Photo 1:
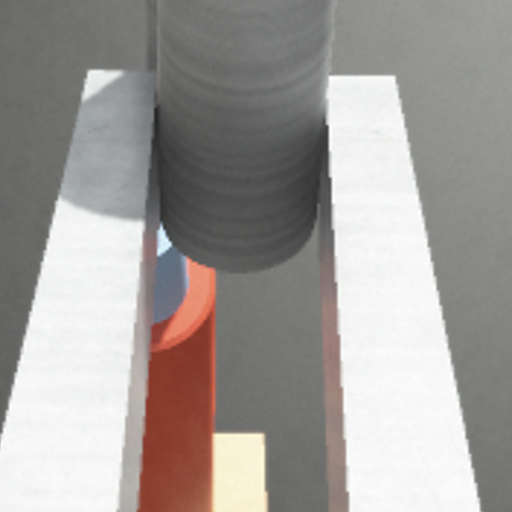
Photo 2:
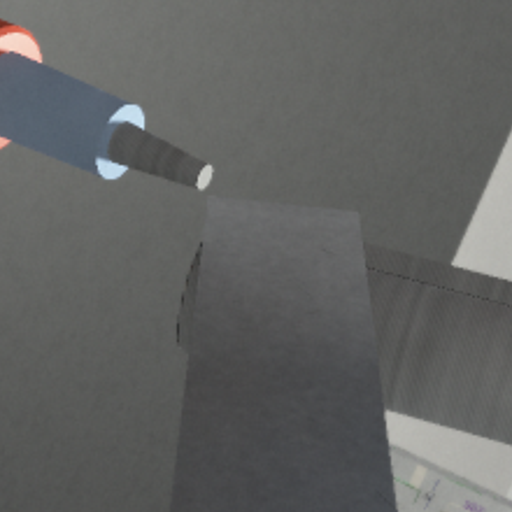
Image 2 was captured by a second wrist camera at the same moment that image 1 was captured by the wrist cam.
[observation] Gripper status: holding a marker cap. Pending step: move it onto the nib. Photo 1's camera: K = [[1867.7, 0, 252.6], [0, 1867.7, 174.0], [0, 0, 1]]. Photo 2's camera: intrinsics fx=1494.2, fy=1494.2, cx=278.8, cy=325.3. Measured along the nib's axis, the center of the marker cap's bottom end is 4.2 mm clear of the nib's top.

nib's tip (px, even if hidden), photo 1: (132, 170)
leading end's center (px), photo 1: (238, 212)
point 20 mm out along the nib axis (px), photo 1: (123, 65)
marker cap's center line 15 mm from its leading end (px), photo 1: (242, 96)
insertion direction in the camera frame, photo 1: [-0.02, 0.42, 0.91]
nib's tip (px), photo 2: (204, 177)
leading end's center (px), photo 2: (198, 289)
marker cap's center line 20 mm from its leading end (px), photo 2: (380, 339)
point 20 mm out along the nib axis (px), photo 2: (368, 246)
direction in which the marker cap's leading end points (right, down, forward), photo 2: [-0.95, -0.26, 0.16]
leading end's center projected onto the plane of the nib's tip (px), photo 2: (165, 274)
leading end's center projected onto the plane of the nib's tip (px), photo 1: (237, 231)
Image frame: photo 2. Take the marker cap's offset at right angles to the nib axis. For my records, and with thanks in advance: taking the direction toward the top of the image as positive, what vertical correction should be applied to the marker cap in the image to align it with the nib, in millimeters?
+11.2 mm
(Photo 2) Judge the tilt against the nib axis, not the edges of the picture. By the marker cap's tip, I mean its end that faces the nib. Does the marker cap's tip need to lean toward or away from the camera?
It needs to lean away from the camera.
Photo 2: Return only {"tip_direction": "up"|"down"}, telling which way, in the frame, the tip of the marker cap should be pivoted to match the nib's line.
{"tip_direction": "up"}
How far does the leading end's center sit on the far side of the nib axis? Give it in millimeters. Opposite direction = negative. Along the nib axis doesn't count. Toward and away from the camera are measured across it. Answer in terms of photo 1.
-6.3
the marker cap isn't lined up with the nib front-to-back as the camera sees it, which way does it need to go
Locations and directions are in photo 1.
back, away from the camera
